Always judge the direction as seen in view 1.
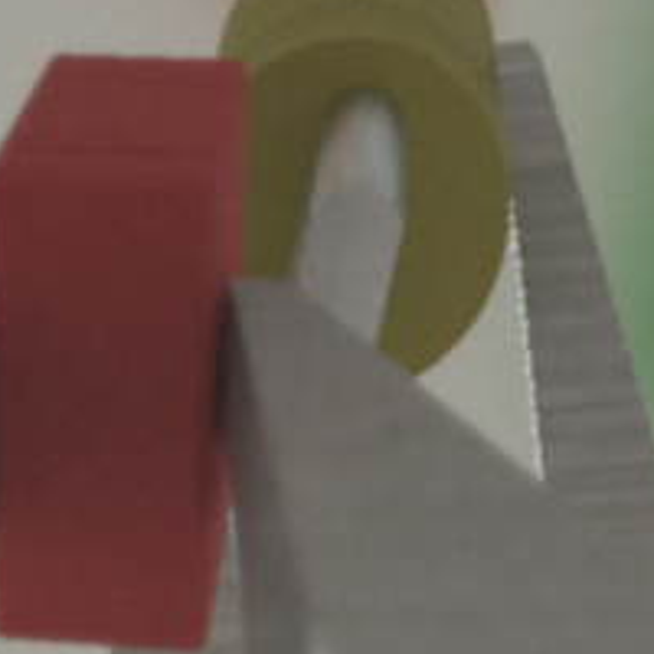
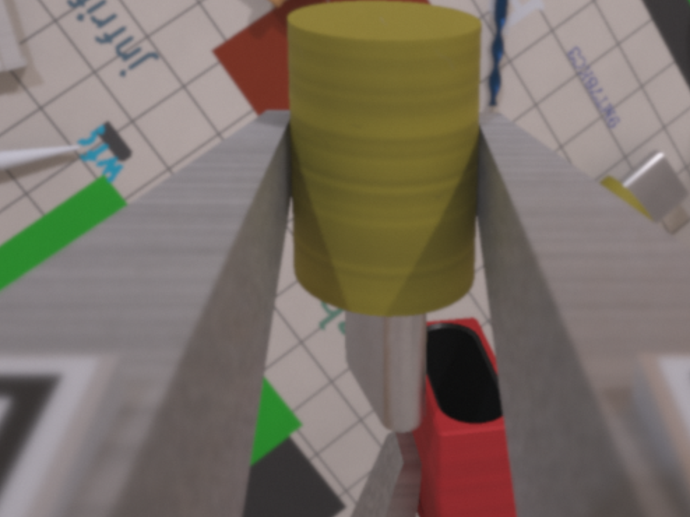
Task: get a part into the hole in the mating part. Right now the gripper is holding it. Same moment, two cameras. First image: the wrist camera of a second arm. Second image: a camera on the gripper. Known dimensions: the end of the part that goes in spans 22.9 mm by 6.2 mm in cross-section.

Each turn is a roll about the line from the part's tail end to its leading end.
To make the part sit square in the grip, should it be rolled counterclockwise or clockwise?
Counterclockwise
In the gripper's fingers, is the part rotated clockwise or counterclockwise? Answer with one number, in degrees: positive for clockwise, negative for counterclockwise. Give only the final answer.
19
